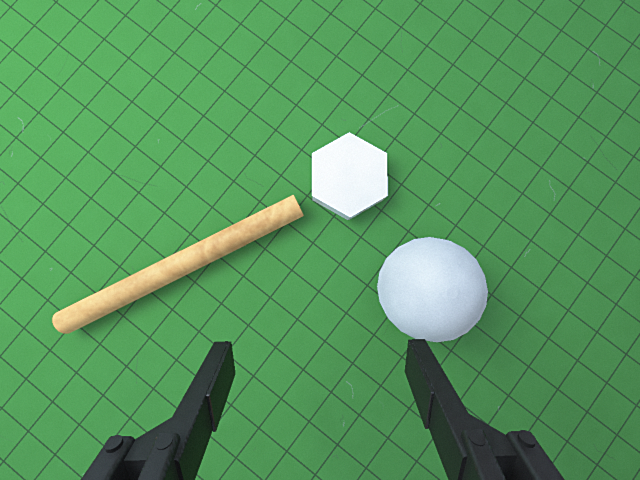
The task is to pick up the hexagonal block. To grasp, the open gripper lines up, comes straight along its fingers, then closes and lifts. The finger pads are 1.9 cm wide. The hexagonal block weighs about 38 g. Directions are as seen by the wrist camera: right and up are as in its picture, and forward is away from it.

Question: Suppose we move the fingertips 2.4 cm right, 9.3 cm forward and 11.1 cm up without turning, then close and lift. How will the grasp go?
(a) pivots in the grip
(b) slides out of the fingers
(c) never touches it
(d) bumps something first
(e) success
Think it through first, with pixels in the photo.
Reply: Open fingertips: [299, 167] and [402, 166]
Their height above the table: 0.8 cm
Way in: clear.
The fingers overlap it by 1.2 cm from their tips.
Width at the pads: 5.6 cm
Once gripped, the pads press on it head-on.
Weight: about 38 g
Center of mass: [348, 177]
The pads can hold that.
Answer: e

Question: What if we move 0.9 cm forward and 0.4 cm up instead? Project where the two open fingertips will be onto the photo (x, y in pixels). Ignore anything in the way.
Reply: [239, 342] and [400, 340]

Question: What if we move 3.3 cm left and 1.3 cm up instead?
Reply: [163, 329] and [336, 327]

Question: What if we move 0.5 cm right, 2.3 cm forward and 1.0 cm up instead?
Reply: [256, 322] and [403, 320]

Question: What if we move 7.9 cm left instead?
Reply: [63, 357] and [235, 355]
